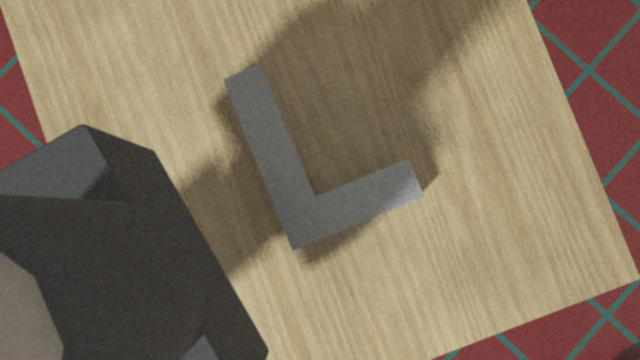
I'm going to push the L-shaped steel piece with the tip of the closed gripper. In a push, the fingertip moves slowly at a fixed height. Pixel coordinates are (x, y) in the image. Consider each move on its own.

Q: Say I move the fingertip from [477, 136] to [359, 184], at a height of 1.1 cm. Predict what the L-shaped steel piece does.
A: It slides, and turns clockwise by about 10° (seen from above).

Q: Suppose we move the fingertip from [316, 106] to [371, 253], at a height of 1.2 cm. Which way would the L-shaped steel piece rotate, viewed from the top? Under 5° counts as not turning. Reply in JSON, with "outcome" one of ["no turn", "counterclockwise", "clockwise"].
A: {"outcome": "clockwise"}

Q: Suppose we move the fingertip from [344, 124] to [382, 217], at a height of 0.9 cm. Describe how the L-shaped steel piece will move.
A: It slides, and turns clockwise by about 25° (seen from above).
